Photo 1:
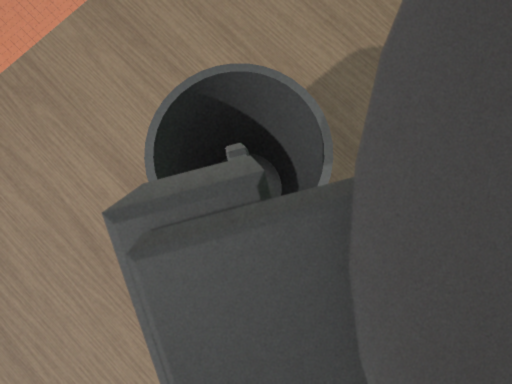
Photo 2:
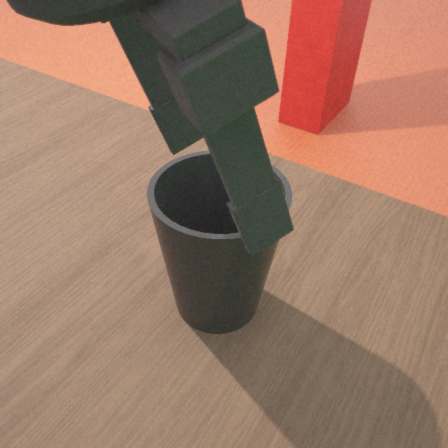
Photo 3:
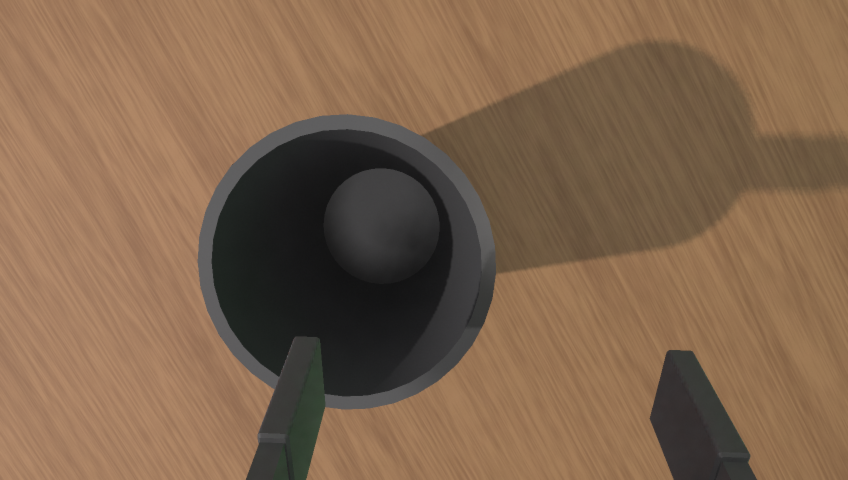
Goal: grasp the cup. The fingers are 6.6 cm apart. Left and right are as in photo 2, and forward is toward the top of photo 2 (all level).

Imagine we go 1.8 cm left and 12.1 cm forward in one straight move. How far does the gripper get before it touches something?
All the way
